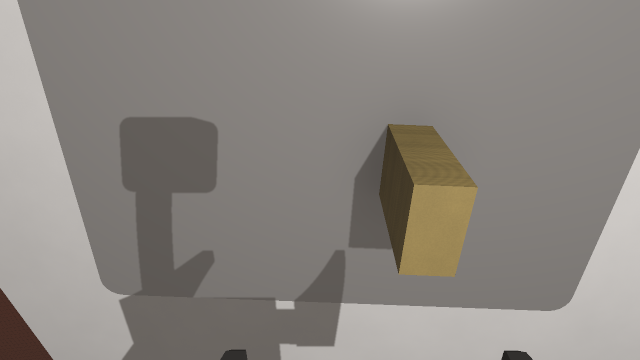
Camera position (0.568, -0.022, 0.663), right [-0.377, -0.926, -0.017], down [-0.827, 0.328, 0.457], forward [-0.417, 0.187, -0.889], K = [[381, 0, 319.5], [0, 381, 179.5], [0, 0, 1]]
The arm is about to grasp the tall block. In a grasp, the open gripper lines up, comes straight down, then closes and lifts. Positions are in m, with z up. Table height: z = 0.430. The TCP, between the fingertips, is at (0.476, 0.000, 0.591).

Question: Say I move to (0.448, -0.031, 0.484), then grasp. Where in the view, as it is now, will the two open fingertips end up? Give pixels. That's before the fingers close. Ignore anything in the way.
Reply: (358, 205) and (489, 205)

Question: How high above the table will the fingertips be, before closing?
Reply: 0.054 m

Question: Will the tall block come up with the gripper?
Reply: Yes.
